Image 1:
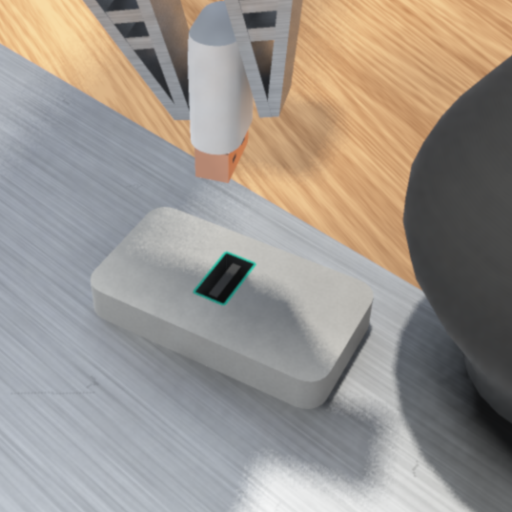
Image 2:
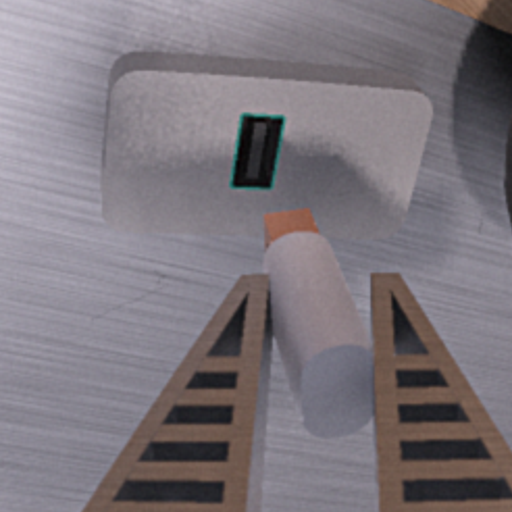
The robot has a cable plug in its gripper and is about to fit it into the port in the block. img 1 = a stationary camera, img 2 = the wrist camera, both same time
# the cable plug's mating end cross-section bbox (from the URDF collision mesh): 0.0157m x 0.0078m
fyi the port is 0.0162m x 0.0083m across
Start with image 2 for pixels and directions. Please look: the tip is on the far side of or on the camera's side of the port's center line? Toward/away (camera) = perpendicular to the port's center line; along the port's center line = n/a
camera's side

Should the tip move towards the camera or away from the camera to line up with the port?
away

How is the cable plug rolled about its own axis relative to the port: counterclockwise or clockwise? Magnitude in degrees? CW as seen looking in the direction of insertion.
counterclockwise, 11.9°

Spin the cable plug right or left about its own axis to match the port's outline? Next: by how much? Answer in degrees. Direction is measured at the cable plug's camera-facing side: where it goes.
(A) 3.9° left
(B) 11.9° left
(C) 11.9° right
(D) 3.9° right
C

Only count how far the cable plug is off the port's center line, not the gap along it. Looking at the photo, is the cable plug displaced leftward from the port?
Yes

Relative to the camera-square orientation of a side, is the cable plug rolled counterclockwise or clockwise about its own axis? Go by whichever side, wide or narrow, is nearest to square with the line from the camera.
clockwise

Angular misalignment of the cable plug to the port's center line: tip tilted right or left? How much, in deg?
right, 0.5°

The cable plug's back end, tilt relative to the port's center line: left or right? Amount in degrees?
left, 0.5°

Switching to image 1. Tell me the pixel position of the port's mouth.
(225,277)

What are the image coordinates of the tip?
(222,159)

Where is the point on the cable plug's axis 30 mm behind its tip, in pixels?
(221,48)

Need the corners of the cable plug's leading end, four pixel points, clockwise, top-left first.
(216,136), (248,142), (228,184), (195,177)

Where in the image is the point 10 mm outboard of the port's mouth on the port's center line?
(225,249)

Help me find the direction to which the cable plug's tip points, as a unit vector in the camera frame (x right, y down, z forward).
[0.01, 0.75, 0.66]

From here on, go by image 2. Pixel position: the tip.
(287,249)

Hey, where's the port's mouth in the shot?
(257,152)

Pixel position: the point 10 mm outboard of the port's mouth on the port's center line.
(266,176)

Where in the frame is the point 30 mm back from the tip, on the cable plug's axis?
(328,364)

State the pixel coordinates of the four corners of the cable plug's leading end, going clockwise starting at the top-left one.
(262,213), (309,207), (311,282), (267,289)

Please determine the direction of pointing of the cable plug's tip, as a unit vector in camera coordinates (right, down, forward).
[-0.27, -0.60, 0.75]

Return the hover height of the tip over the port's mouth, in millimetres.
37.4 mm

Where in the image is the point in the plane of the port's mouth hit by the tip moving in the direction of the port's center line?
(250,148)

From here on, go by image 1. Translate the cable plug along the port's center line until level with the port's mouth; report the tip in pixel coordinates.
(221,273)
